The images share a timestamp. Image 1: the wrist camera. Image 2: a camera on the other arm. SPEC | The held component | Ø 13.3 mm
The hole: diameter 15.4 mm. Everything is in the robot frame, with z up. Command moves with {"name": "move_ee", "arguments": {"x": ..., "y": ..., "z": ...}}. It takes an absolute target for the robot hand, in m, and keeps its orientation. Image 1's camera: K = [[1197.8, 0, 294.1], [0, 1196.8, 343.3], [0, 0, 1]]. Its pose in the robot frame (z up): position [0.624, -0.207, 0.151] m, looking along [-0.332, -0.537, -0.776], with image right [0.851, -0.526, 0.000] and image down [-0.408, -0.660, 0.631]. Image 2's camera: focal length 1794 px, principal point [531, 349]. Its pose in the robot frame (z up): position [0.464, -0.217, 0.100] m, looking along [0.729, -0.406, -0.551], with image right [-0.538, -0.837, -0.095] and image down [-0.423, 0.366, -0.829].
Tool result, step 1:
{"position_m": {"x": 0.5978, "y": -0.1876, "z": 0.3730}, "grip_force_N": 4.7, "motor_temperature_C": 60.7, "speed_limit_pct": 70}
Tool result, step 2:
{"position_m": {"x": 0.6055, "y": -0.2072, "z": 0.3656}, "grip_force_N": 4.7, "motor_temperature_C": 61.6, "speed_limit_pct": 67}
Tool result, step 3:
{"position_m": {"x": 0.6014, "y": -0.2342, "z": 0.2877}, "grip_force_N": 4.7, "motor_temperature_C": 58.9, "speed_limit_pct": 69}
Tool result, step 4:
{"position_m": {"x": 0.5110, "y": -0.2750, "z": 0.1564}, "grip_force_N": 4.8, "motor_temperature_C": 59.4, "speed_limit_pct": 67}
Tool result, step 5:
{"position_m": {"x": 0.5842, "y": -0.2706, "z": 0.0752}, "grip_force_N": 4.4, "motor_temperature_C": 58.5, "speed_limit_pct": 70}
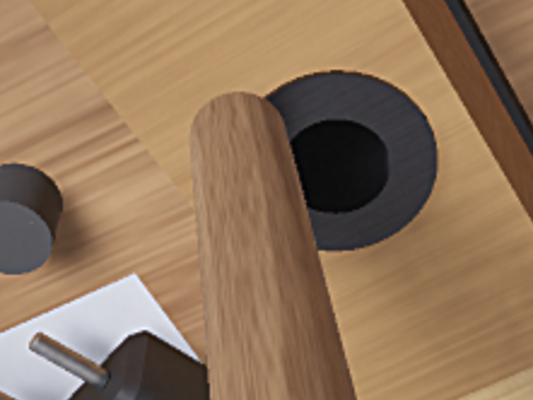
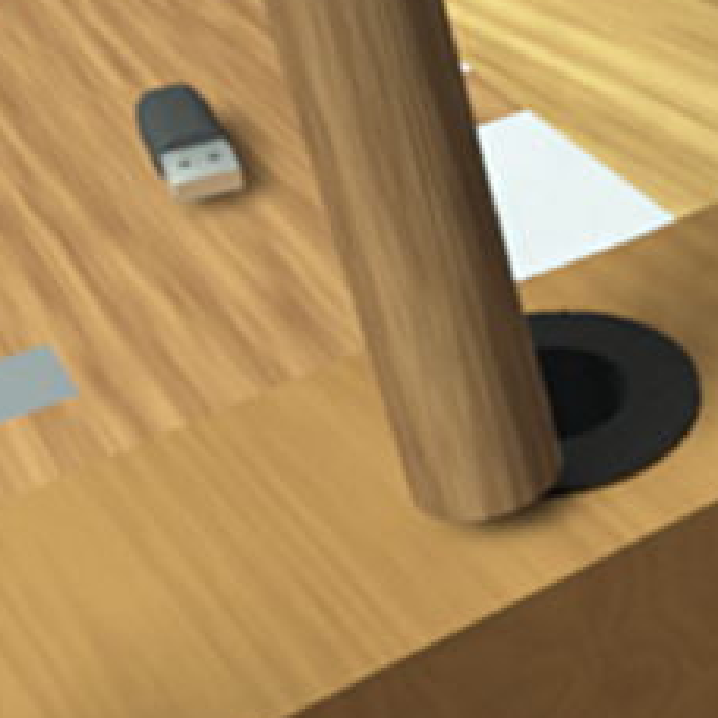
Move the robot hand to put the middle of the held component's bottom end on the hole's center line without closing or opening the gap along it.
{"name": "move_ee", "arguments": {"x": 0.5929, "y": -0.2823, "z": 0.0752}}
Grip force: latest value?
4.4 N
